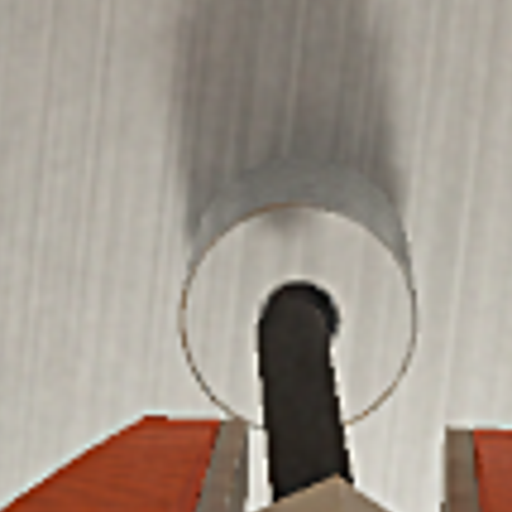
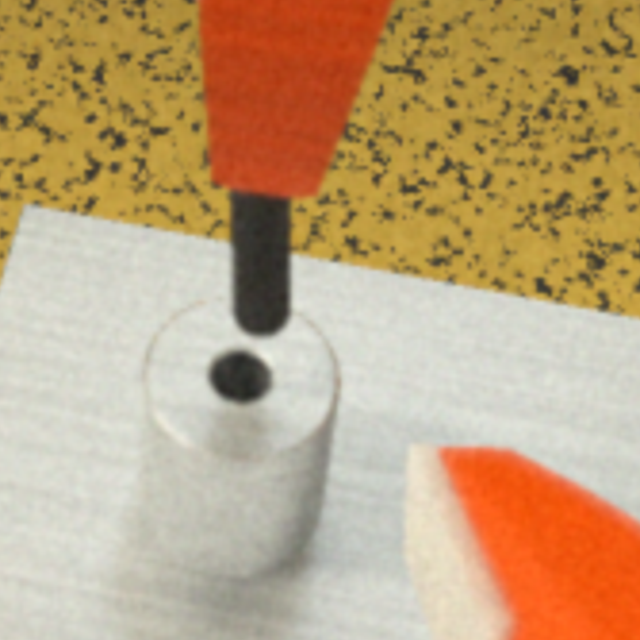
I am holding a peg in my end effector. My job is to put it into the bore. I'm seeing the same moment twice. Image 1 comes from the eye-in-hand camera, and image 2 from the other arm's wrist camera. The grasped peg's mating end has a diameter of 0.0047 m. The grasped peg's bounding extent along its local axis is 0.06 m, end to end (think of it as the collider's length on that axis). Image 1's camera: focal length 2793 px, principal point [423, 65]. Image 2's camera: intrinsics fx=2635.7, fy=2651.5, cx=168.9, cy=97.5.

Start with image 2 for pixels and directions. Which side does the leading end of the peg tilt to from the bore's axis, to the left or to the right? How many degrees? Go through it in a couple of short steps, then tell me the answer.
Leading end at [261, 312]
10 mm back along its center line: [261, 243]
If it were straight, that would be at [269, 238]
The difference has a component of 7.5 px to the left
At about 12.89 px/mm, that's 7.5 / 12.89 = 0.6 mm
Its back end leans asin(0.6 / 10) = 3° that way, so its leading end points to the right
So: 3° right
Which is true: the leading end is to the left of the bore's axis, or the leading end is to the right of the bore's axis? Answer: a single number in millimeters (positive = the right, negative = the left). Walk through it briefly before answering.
Leading end at [261, 312], bore at [241, 374]
Gap along the axis ≈ 8.4 mm
Pushed straight in, it lands at [255, 371]
Its miss has a component of 13.7 px to the right
Scale that way ≈ 12.05 px/mm
Offset = 13.7 / 12.05 = 1.1 mm
So: 1.1
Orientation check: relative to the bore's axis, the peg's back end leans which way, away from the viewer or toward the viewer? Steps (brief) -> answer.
If it were straight, the peg would be seen about 35° from end-on
It's seen about 32° from end-on
Its back end leans 35 - 32 = 3° toward the viewer, so its leading end points away from the viewer
So: toward
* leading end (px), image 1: [291, 333]
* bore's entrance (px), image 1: [298, 320]
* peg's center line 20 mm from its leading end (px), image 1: [304, 431]
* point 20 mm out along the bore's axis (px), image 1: [295, 394]
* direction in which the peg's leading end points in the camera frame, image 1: [-0.09, -0.19, 0.98]
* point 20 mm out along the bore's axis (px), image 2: [255, 229]
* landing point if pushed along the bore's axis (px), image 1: [292, 304]
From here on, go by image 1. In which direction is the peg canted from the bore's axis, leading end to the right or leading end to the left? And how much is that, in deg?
3° left
